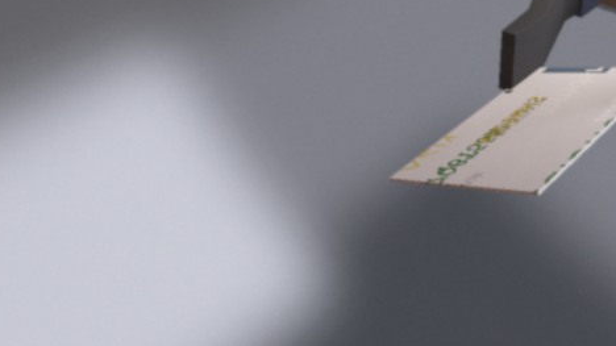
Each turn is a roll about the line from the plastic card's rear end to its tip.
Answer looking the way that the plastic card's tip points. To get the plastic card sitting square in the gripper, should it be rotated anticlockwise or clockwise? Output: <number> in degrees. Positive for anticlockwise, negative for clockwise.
19
